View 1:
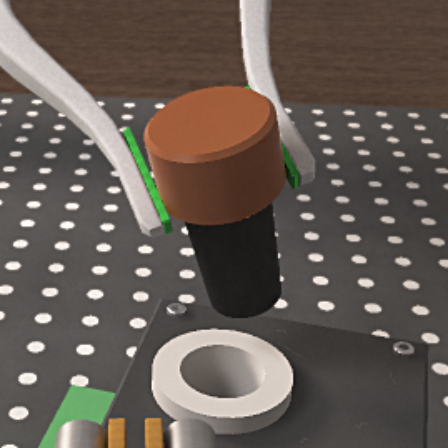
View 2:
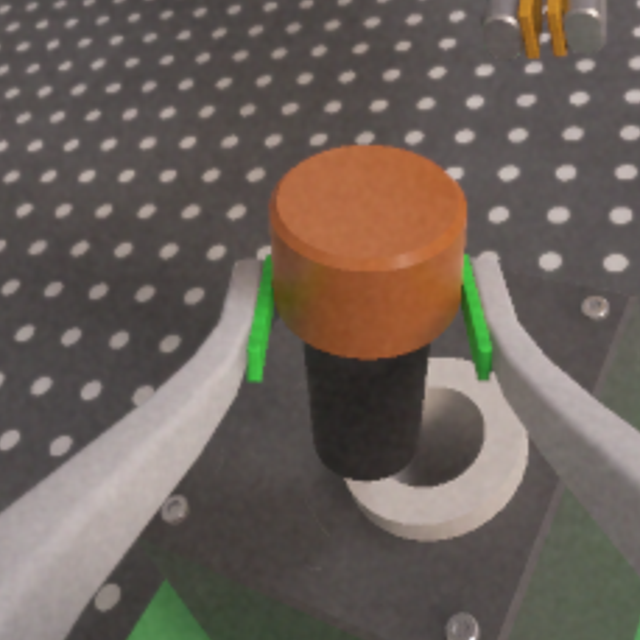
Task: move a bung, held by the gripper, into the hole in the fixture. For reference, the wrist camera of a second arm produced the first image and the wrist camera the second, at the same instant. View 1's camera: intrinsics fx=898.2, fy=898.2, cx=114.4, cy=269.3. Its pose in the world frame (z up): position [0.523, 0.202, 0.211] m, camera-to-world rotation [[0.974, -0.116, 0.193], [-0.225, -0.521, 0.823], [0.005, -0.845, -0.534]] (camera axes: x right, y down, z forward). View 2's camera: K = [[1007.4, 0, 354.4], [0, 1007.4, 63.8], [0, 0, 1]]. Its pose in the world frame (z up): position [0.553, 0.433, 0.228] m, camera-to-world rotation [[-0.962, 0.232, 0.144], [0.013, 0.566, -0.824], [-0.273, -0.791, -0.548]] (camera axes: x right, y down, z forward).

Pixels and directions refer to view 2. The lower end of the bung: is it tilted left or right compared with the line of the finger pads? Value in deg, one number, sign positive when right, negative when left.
0

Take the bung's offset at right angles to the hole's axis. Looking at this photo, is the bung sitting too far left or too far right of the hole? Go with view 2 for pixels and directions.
It's sitting too far left.

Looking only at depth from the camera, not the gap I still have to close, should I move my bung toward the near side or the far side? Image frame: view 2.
Toward the far side.

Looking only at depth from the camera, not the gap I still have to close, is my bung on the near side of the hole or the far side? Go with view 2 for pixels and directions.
It's on the near side.

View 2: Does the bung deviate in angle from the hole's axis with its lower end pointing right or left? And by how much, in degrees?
16° left

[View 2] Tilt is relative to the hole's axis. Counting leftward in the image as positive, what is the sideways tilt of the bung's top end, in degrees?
-16°
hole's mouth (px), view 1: (222, 370)
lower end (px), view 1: (245, 292)
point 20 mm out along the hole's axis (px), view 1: (229, 289)
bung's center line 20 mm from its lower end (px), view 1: (229, 217)
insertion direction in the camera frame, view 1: [0.00, 0.85, 0.53]
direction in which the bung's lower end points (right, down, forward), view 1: [0.25, 0.74, 0.62]
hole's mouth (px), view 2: (429, 435)
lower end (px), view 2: (365, 435)
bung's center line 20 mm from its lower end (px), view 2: (366, 332)
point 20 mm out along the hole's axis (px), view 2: (396, 352)
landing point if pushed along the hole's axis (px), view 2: (389, 488)
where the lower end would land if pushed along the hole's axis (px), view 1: (240, 344)
